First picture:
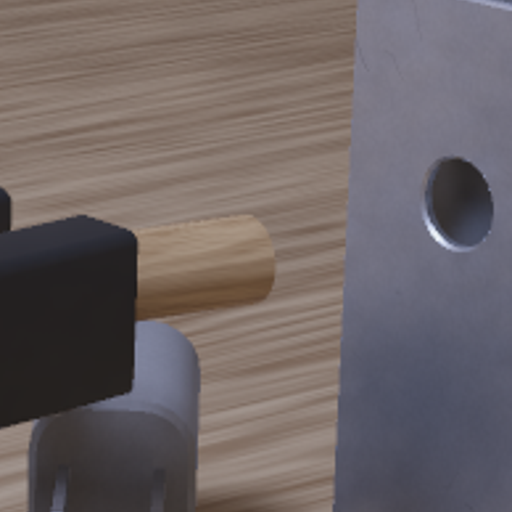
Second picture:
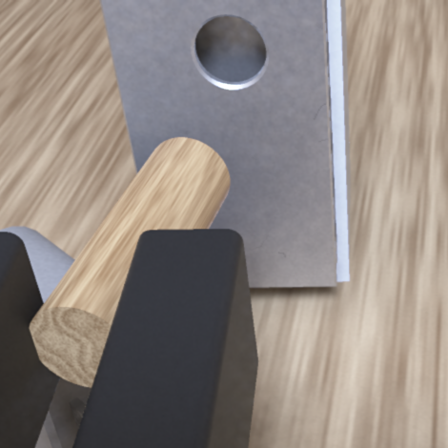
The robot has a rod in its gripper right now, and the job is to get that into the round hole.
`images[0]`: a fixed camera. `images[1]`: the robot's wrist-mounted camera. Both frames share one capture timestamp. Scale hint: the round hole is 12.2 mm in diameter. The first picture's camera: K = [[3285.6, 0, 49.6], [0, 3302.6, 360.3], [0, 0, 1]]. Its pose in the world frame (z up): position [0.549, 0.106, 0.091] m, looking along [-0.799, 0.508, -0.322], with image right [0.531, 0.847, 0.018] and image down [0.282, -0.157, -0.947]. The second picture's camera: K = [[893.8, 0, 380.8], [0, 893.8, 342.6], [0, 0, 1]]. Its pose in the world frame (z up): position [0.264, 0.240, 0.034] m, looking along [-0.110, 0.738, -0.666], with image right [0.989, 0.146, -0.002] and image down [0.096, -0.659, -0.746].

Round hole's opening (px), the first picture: (456,204)
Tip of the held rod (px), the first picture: (249,259)
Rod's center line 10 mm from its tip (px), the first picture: (184,268)
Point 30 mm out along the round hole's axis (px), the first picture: (301,244)
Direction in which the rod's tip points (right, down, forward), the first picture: [0.85, -0.13, 0.51]
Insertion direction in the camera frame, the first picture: [0.75, -0.20, 0.63]
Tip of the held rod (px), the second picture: (190,174)
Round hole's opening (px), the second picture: (230,52)
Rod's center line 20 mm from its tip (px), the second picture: (138,256)
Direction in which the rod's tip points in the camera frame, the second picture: [0.15, -0.64, 0.75]
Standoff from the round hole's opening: 38 mm
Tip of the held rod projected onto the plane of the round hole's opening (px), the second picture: (220,58)
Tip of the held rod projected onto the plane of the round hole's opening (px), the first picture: (446,208)
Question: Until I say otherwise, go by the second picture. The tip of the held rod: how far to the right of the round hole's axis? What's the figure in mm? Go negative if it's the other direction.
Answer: -1
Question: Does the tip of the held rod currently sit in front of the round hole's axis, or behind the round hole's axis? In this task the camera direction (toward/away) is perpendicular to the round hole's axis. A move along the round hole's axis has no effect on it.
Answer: Behind
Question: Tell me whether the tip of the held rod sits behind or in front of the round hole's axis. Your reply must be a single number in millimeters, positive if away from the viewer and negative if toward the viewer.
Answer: 2
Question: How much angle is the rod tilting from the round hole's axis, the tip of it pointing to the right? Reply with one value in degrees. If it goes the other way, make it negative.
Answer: 10
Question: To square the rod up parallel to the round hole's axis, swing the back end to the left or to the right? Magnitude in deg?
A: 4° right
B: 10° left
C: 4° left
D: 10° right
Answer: D
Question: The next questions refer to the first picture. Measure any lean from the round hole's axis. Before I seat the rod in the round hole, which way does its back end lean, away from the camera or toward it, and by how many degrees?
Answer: Away from the camera, by 9 degrees.
